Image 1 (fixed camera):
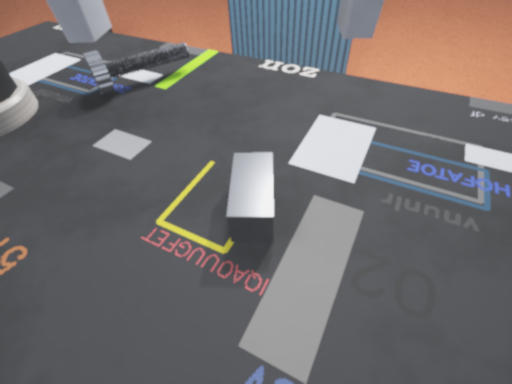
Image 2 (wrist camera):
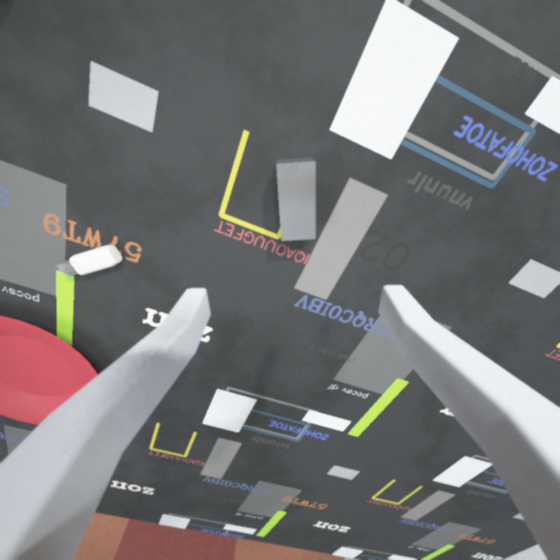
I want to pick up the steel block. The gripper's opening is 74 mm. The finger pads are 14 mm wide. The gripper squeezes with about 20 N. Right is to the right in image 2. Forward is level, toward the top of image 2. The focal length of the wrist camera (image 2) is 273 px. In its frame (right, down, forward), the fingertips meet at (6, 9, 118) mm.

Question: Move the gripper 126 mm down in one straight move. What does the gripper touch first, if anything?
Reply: The table
